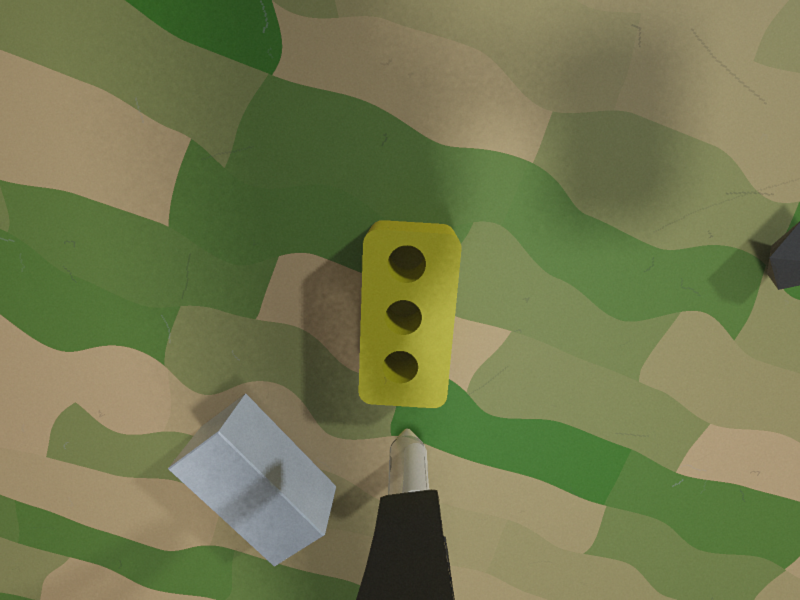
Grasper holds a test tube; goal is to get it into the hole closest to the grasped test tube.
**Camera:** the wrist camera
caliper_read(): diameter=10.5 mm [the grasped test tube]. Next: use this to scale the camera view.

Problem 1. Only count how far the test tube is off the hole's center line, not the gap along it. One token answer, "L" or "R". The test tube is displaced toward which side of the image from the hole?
R
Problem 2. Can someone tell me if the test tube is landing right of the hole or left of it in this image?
It's landing right of it.
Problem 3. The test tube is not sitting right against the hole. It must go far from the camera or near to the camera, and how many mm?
Near to the camera, by 3.1 mm.
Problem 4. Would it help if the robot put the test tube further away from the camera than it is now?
No
